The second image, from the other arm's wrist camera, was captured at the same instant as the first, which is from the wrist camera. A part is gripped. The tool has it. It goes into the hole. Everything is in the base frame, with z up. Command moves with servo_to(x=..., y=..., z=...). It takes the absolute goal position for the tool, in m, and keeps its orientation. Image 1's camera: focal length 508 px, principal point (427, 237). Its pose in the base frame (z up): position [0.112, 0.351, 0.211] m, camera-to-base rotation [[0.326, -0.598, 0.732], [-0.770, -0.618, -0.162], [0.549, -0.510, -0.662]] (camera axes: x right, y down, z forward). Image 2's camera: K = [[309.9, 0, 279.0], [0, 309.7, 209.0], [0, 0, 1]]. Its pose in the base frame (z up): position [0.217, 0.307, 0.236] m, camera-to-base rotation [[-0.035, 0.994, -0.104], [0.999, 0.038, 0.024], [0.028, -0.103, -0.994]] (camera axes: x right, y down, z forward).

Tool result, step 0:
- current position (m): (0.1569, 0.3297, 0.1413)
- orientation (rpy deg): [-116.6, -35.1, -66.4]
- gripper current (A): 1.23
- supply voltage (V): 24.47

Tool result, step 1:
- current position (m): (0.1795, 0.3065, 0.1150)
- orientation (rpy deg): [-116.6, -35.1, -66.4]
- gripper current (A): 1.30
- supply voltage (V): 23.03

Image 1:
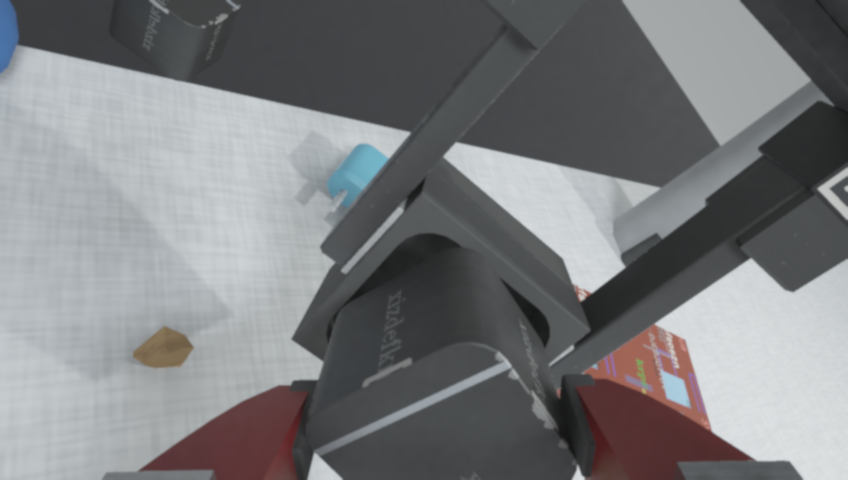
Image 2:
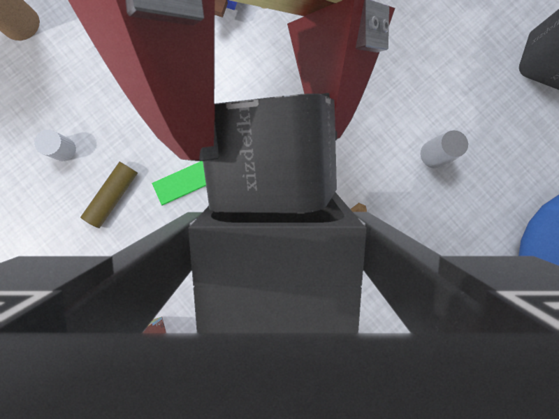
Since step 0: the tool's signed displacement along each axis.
(0.0226, -0.0232, -0.0263)
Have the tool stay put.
servo_to(x=0.1795, y=0.3065, z=0.1150)
